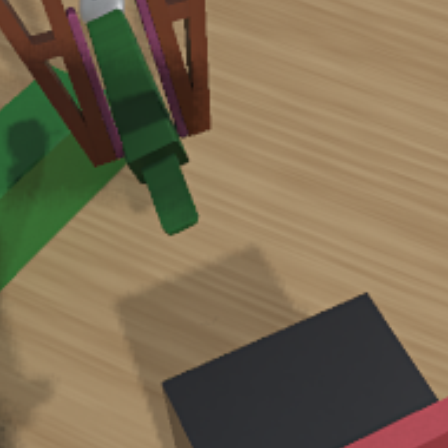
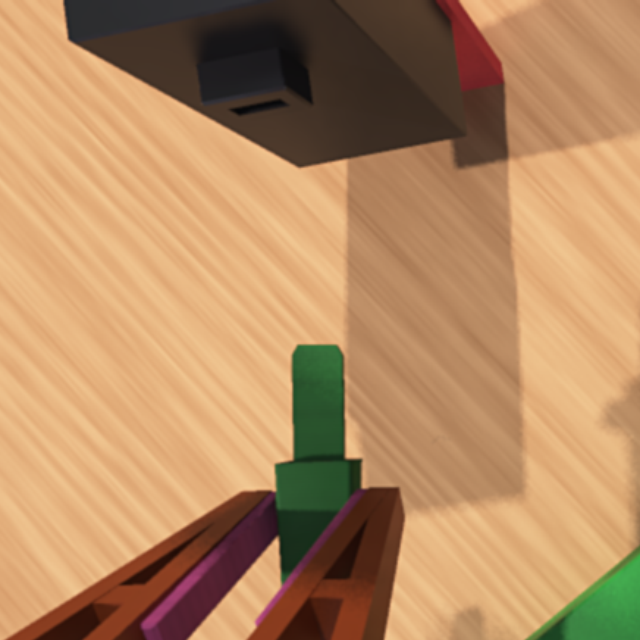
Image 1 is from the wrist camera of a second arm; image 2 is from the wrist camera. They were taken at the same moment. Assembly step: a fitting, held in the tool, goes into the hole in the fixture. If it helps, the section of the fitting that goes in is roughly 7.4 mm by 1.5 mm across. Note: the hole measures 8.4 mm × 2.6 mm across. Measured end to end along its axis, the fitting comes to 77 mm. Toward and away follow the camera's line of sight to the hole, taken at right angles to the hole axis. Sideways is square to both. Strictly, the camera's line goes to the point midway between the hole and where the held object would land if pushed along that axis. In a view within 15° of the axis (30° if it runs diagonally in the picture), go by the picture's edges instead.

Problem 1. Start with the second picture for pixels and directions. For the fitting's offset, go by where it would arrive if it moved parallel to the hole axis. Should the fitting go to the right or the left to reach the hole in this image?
The left

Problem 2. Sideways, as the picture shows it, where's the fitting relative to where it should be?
Too far right

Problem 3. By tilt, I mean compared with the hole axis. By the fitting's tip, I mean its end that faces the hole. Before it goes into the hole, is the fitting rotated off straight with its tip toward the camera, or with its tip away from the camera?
It's rotated with its tip toward the camera.

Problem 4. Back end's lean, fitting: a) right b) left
b

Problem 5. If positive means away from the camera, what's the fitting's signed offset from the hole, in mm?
+5.3 mm

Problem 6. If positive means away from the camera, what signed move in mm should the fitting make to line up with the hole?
-5.3 mm
